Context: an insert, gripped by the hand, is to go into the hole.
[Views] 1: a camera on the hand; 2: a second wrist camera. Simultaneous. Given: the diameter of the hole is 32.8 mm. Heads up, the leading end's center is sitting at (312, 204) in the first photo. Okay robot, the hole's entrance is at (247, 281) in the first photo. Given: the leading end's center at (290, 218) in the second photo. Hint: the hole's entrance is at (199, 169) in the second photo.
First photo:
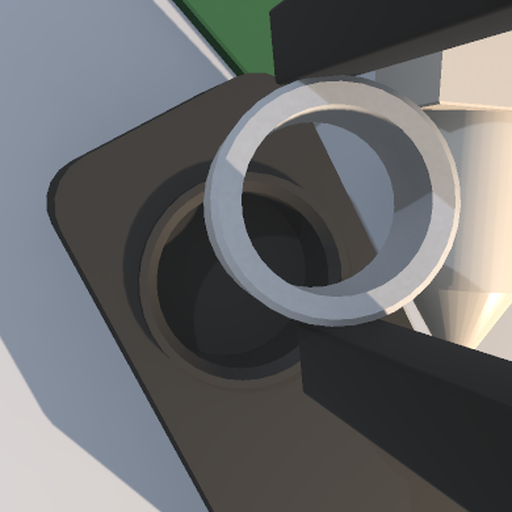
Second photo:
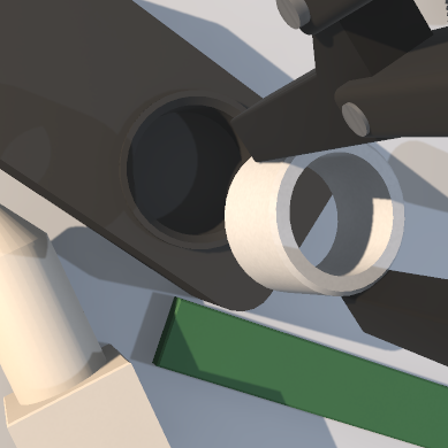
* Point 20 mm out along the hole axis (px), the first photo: (279, 293)
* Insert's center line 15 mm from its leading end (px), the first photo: (332, 201)
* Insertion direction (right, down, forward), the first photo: [-0.20, -0.07, 0.98]
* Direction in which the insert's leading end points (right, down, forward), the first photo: [-0.03, -0.02, 1.00]
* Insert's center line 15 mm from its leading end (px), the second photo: (332, 214)
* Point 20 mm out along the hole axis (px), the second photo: (222, 164)
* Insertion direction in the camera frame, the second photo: [-0.29, 0.02, 0.96]
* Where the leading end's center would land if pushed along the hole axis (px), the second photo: (232, 218)
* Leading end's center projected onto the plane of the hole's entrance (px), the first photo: (238, 200)
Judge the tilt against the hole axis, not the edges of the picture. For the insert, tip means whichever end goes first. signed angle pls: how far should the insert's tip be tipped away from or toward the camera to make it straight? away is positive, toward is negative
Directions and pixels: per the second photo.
+10°
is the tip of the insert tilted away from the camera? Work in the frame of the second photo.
no
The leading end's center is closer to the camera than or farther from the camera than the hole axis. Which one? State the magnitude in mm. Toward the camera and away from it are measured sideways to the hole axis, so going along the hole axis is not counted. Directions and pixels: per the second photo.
Farther, 6.9 mm
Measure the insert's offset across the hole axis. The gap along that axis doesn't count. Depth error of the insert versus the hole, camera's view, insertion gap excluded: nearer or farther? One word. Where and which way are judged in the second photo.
farther
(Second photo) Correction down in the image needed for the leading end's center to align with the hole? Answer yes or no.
No
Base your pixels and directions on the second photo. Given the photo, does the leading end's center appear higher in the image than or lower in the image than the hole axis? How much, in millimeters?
Lower, 13.1 mm
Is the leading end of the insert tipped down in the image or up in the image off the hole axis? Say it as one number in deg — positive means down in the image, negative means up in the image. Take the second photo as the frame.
1
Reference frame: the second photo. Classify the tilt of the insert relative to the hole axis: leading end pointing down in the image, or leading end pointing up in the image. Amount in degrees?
Down, 1 degree
